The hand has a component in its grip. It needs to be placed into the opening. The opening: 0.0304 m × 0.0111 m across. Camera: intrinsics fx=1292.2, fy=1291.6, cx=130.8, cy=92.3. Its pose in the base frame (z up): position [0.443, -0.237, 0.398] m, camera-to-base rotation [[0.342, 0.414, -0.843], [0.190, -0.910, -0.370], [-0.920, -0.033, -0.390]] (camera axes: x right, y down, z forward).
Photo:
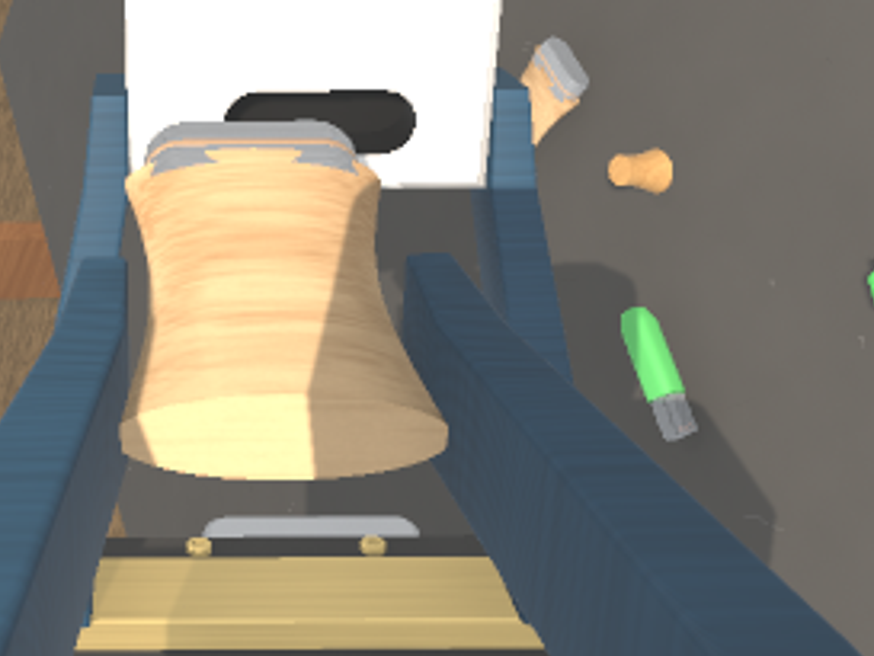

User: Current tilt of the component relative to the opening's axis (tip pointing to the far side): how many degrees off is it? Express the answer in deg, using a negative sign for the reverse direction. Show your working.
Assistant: If it were straight, the component would be seen about 25° from end-on
It's seen about 31° from end-on
Its tail end leans 31 - 25 = 6° to the far side, so its tip points to the near side
So: -6

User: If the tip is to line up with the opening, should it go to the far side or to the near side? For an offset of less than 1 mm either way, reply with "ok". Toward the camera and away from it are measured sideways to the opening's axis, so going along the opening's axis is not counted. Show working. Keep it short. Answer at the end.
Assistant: Tip at [248, 152], opening at [319, 123]
Gap along the axis ≈ 16.5 mm
Pushed straight in, it lands at [241, 108]
Its miss has a component of 32.4 px to the near side
Scale that way ≈ 5.83 px/mm
Offset = 32.4 / 5.83 = 5.6 mm
So: far side

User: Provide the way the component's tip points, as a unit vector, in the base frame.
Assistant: [-0.93, 0.10, -0.35]

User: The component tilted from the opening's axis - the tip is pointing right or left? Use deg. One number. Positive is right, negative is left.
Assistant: 2

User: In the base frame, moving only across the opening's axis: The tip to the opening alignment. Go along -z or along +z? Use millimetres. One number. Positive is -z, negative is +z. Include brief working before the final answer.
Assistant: Move right ≈ 11.4 mm, along [0.33, 0.43, -0.84]
Move to the far side ≈ 5.6 mm, along [0.16, -0.90, -0.41]
z: 11.4 × -0.84 + 5.6 × -0.41 = -11.9 mm
So: 11.9

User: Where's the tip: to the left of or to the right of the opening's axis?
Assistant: left

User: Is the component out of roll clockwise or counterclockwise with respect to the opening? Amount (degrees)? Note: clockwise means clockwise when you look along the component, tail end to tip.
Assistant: 0°

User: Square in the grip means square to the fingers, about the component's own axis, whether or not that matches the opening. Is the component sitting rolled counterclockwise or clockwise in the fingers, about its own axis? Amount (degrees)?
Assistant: 0°

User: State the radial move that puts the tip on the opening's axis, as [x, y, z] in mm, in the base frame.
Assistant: [4.6, 0.0, -11.8]

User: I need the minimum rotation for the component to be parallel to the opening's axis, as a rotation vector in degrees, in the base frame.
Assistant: [-2, -1, 5]
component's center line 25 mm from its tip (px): [260, 251]
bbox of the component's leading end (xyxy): [151, 120, 346, 183]
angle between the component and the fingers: 9°
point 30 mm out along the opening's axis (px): [346, 210]
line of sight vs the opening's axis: 24°
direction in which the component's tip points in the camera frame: [0.02, -0.47, 0.88]
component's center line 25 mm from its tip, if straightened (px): [262, 234]
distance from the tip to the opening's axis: 12.7 mm
